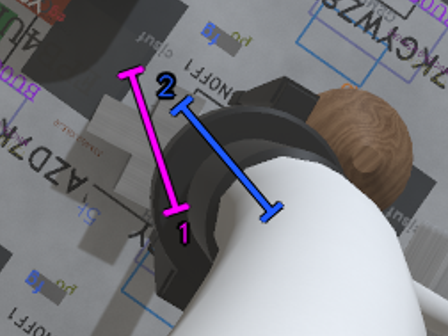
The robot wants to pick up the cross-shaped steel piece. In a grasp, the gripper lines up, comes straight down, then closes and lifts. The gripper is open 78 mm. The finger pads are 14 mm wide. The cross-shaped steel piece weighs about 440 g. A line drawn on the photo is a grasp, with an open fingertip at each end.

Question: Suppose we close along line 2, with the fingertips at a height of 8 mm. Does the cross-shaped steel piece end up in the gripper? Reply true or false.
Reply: false
